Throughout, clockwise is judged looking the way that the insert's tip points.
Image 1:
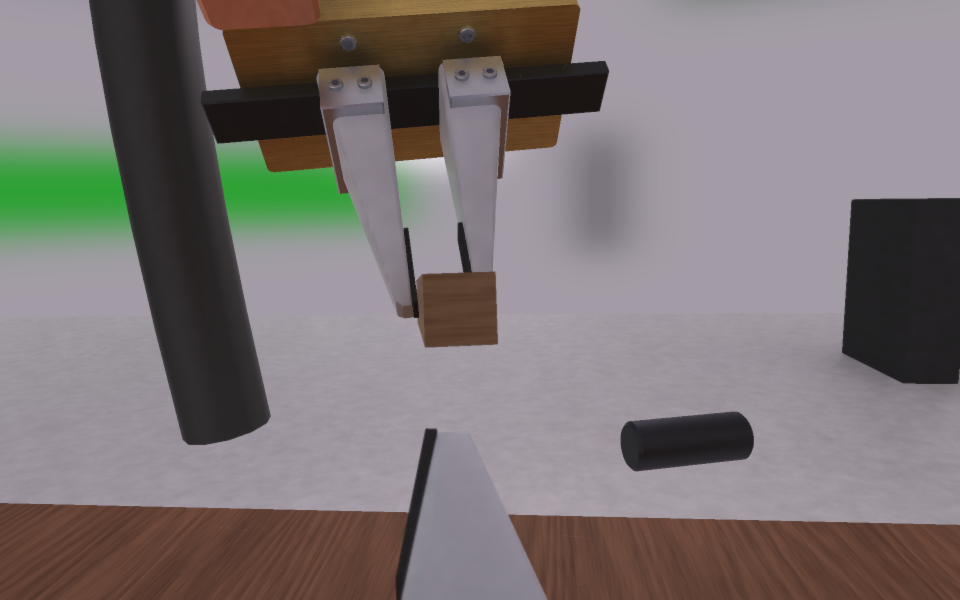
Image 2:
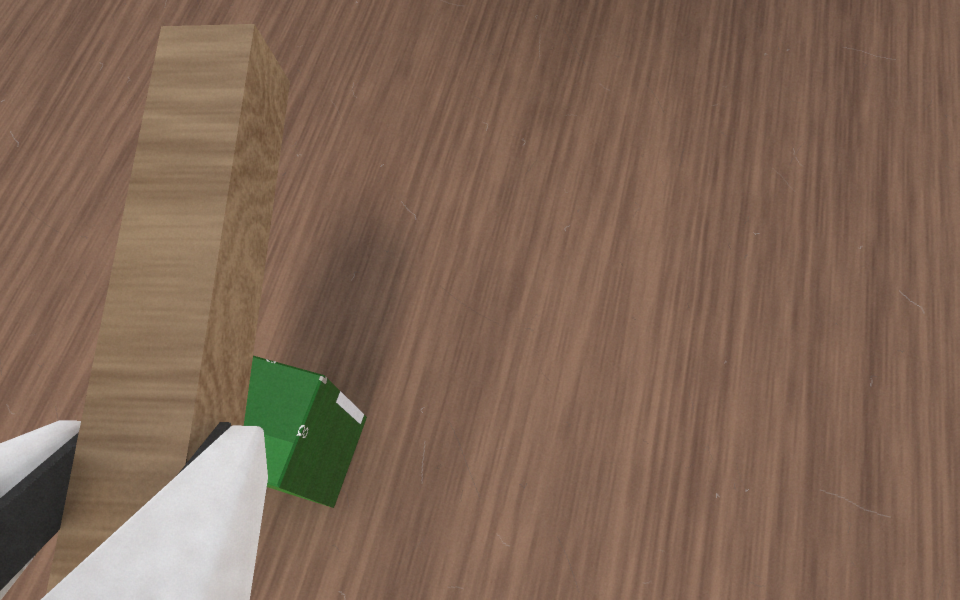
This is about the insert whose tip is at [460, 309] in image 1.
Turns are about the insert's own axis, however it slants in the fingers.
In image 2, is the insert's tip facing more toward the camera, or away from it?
Away
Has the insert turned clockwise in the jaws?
No
